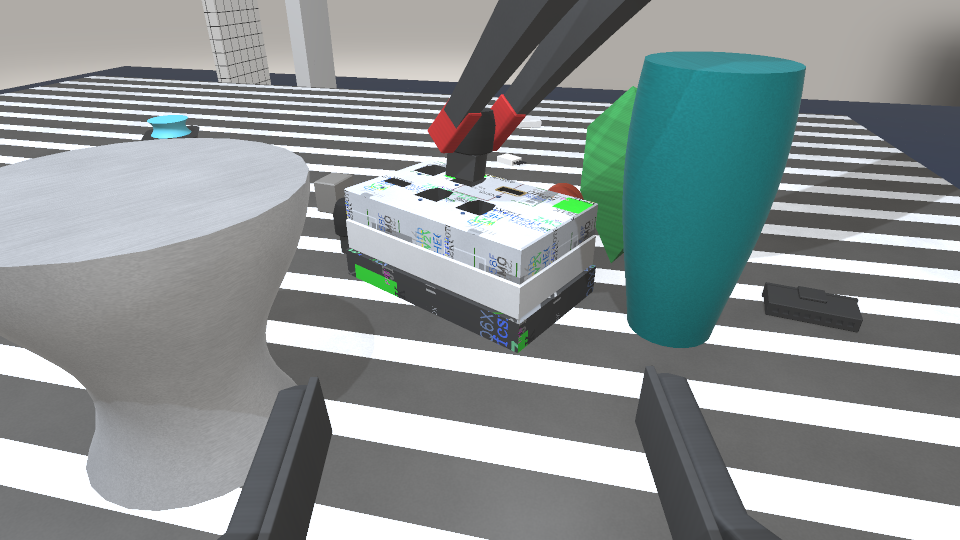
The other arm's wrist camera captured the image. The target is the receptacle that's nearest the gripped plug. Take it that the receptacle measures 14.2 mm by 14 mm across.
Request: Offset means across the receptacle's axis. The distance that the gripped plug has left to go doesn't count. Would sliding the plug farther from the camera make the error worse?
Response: Yes
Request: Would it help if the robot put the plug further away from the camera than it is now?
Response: No
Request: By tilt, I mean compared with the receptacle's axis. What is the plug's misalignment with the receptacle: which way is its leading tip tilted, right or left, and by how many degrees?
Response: Left, 6 degrees
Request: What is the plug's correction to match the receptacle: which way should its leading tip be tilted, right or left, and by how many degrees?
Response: Right, 6 degrees
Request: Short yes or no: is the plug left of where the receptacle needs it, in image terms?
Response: Yes
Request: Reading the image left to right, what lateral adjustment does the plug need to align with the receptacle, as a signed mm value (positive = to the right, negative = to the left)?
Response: +4.4 mm
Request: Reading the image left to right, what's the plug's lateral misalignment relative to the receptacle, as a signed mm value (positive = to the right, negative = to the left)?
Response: -4.4 mm
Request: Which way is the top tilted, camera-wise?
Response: Away from the camera.
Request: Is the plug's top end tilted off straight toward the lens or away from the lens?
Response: Away from the lens, 5 degrees.
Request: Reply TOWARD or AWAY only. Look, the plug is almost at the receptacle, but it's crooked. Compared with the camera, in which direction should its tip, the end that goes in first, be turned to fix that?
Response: AWAY
